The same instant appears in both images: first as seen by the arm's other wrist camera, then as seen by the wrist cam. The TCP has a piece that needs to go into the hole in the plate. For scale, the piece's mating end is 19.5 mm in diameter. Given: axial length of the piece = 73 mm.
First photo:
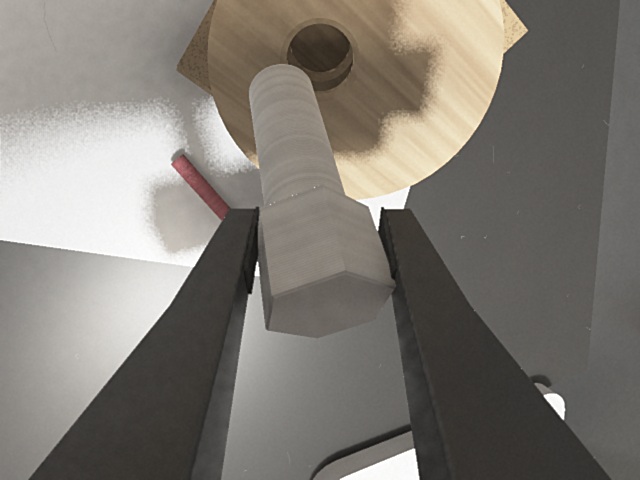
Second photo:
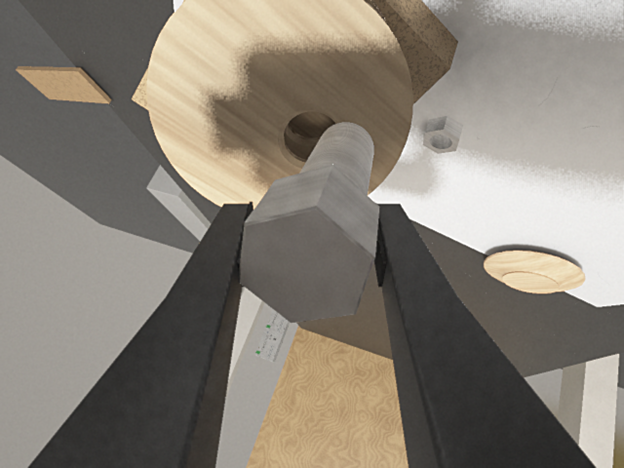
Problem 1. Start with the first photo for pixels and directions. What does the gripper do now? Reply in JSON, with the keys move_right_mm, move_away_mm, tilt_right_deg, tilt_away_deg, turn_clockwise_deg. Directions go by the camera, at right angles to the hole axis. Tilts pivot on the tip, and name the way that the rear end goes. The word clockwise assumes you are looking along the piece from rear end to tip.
{"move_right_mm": 11.2, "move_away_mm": -6.0, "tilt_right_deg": -12, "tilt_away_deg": -10, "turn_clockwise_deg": 0}
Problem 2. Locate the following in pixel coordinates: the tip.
(281, 94)
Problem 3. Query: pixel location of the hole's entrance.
(320, 62)
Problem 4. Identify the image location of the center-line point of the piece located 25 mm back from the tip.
(293, 148)
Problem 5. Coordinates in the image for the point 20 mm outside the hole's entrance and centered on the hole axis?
(320, 86)
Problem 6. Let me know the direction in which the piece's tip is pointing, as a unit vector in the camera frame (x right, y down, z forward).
[-0.19, -0.80, 0.58]
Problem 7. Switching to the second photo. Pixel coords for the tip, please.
(345, 150)
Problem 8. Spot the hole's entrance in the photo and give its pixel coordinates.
(311, 141)
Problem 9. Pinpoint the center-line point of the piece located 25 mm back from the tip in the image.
(336, 176)
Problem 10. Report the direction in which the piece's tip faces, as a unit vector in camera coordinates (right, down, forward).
[0.19, -0.49, 0.85]
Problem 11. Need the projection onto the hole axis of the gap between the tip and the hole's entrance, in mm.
15
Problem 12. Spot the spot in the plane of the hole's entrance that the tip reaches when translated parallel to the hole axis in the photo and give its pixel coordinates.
(343, 130)
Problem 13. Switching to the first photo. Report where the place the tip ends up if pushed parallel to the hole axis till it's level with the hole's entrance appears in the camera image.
(284, 76)
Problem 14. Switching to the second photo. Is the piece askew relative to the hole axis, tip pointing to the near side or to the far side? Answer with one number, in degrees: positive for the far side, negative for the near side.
12.8
